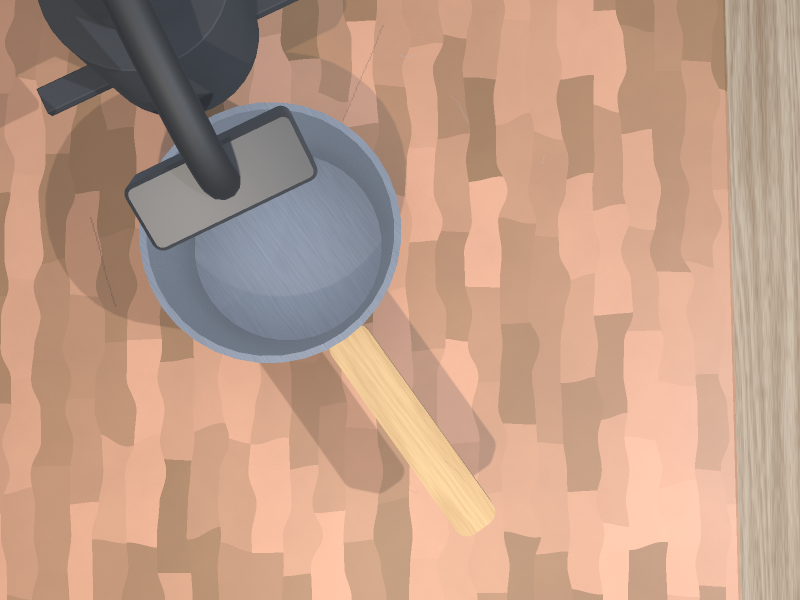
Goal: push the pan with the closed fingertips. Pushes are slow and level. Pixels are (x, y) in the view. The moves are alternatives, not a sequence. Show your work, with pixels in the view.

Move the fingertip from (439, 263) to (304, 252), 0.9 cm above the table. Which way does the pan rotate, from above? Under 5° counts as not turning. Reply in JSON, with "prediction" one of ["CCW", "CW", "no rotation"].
Center of mass: (289, 252)
Looking along the push, its line passes 0.2 cm right of the center of mass.
That leaves almost no lever to turn it.
Answer: {"prediction": "no rotation"}

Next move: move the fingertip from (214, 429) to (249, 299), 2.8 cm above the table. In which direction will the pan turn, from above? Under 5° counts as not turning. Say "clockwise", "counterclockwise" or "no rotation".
Center of mass: (289, 252)
Looking along the push, its line passes 1.5 cm left of the center of mass.
Pushing on the left turns it clockwise.
Answer: clockwise

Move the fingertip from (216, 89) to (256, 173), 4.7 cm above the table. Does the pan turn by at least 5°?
Center of mass: (289, 252)
Looking along the push, its line passes 0.4 cm left of the center of mass.
That leaves almost no lever to turn it.
Answer: No.

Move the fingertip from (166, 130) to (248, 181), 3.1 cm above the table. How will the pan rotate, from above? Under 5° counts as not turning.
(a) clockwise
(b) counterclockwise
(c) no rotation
Center of mass: (289, 252)
Looking along the push, its line passes 2.1 cm left of the center of mass.
Pushing on the left turns it clockwise.
Answer: a

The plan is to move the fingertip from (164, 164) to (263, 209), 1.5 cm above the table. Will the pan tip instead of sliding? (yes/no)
Center of mass: (289, 252)
The push is 1.5 cm up, and the edge of the base is 5.0 cm past the center of mass.
Tipping takes table friction over about 3.3, and most tables have less.
Answer: no
